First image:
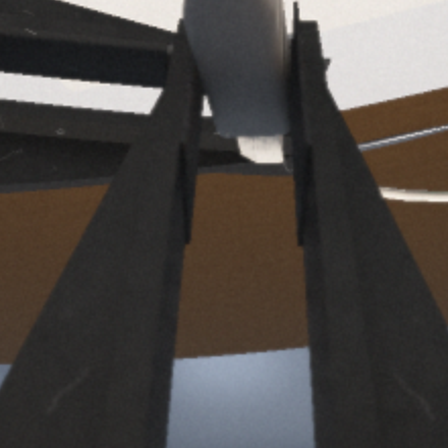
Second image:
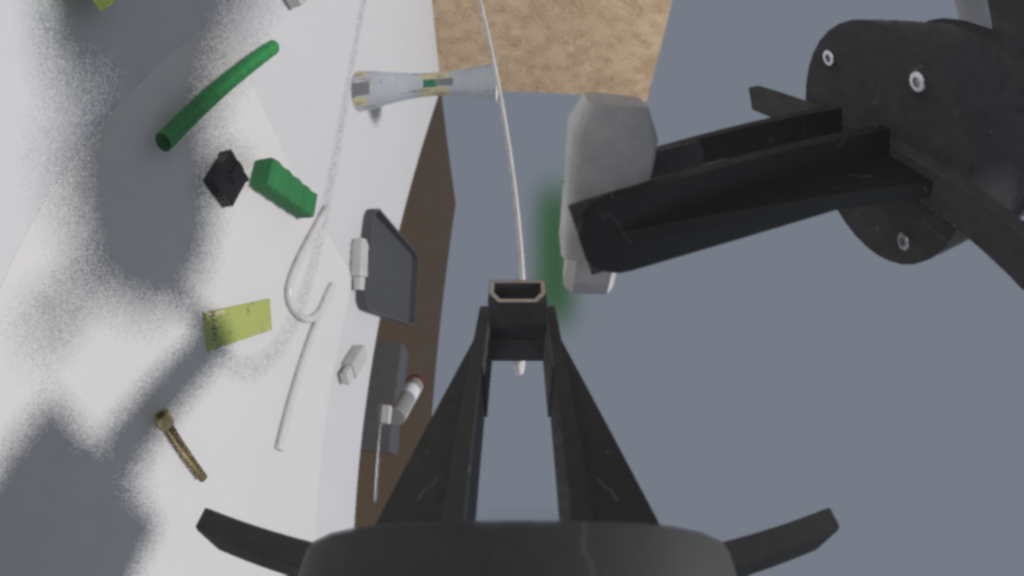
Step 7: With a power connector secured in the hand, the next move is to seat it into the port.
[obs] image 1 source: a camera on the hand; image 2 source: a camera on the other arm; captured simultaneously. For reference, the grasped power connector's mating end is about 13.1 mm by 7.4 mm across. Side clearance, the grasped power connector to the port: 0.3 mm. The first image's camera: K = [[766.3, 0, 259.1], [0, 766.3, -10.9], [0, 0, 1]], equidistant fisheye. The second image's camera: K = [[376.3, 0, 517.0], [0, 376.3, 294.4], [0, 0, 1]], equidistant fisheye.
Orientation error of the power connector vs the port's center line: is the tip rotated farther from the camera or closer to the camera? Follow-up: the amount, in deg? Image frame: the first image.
Farther, 0.9°
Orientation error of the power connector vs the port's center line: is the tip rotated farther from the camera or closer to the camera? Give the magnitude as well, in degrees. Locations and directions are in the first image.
Farther, 0.9°
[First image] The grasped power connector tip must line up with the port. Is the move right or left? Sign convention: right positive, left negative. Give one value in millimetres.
4.0
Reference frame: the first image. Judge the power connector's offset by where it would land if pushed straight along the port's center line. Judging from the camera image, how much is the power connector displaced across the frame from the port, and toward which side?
4.0 mm toward the left
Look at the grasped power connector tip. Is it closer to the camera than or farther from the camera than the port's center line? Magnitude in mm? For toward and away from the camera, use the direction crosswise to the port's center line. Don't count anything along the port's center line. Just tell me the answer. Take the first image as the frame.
Closer, 19.2 mm
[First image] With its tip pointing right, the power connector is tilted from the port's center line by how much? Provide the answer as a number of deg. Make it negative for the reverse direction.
7.6
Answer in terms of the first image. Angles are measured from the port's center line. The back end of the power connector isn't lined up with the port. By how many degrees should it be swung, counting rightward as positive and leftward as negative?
+7.6°
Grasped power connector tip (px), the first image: (262, 131)
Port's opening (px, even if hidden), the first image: (289, 66)
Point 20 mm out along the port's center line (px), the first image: (295, 3)
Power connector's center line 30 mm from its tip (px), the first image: (241, 32)
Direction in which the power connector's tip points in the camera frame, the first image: [0.11, 0.64, 0.76]
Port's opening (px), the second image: (517, 290)
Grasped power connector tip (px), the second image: (588, 284)
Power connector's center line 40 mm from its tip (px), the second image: (610, 141)
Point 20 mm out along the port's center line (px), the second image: (517, 227)
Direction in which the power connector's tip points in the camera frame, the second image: [0.00, 0.71, 0.70]
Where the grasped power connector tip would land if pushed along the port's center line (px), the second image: (585, 303)
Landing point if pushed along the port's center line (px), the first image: (261, 148)
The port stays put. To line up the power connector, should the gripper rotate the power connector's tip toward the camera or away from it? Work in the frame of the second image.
Rotate the tip 7.5° toward the camera.
